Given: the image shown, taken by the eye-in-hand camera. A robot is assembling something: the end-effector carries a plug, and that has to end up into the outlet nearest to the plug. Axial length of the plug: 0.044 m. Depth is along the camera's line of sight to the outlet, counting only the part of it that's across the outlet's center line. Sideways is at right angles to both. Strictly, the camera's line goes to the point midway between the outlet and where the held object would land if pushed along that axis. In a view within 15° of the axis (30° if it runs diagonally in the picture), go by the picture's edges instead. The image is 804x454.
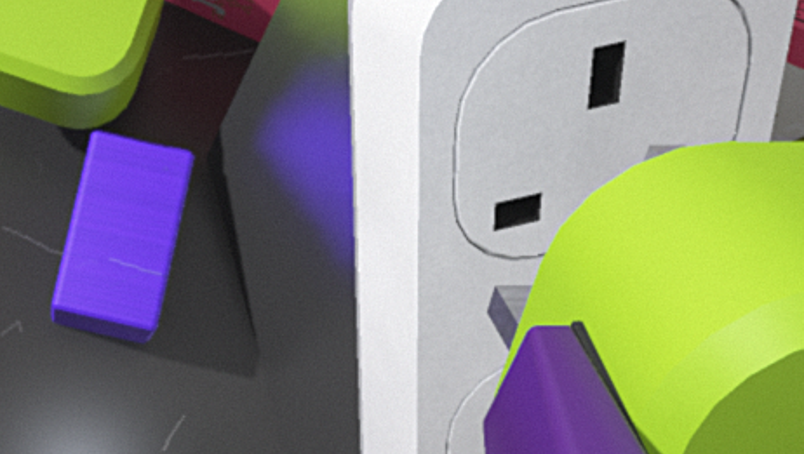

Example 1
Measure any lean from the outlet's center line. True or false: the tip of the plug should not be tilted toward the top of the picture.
True

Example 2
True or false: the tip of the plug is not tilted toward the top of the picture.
False

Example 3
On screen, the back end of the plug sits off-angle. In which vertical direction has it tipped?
Down

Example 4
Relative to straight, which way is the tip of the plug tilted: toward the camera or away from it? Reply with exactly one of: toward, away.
away

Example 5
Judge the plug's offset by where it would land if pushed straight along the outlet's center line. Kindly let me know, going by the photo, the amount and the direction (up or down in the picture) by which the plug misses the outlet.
Down, 8 mm

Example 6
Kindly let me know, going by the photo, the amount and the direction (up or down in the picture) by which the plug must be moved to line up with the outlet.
Up, 8 mm

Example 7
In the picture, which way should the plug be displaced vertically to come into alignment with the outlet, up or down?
Up

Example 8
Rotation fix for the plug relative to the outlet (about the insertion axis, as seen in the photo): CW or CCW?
CCW

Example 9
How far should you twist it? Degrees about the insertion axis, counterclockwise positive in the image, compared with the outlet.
+10

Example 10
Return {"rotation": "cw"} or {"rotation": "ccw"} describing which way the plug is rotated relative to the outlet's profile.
{"rotation": "cw"}

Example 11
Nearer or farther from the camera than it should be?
nearer

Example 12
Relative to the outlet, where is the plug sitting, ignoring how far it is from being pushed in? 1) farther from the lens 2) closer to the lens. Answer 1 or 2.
2
